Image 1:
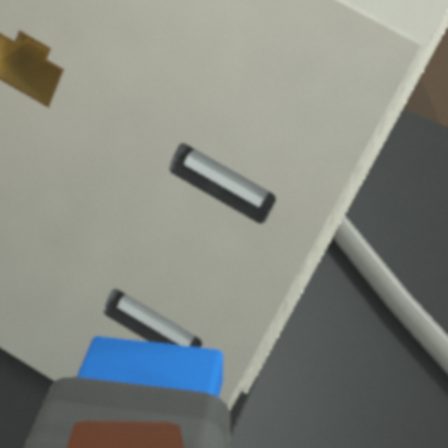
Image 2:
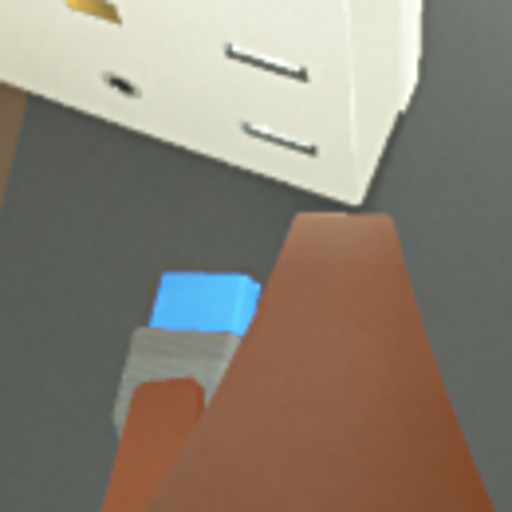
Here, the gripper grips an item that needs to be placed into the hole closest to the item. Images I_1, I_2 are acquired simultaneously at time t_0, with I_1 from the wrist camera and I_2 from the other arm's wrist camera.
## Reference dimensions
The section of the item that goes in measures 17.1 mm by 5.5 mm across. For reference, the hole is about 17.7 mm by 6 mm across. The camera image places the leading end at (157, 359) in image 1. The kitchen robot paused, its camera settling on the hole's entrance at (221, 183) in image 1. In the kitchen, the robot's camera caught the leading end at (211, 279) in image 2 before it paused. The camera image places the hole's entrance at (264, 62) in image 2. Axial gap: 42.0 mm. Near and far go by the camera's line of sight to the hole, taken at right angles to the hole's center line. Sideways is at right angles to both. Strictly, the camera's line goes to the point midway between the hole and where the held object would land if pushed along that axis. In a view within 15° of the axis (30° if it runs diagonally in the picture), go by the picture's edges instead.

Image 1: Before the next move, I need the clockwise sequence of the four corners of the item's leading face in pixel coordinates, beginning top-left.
(92, 334), (223, 349), (223, 384), (93, 369)
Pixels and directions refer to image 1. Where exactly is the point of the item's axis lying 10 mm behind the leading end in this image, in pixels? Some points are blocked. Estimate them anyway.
(141, 409)
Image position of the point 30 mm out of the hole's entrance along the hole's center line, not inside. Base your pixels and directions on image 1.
(149, 271)
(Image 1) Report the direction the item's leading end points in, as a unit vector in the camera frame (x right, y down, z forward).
[0.18, -0.37, 0.91]
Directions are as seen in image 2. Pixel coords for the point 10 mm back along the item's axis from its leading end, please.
(198, 333)
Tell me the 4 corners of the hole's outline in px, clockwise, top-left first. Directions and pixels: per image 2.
(219, 39), (307, 67), (309, 84), (223, 56)
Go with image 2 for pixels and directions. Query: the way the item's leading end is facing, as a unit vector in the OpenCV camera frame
[0.16, -0.81, 0.56]
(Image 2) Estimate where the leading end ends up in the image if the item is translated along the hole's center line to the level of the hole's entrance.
(302, 81)
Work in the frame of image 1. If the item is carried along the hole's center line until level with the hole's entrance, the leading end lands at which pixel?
(256, 220)
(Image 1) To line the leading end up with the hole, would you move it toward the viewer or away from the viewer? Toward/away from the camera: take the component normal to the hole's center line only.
toward
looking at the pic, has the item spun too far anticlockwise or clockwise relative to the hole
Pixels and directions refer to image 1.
anticlockwise
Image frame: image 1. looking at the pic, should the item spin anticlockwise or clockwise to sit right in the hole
clockwise
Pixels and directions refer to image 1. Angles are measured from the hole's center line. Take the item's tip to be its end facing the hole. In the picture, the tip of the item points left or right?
left
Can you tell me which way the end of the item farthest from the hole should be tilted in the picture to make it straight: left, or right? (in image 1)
Left
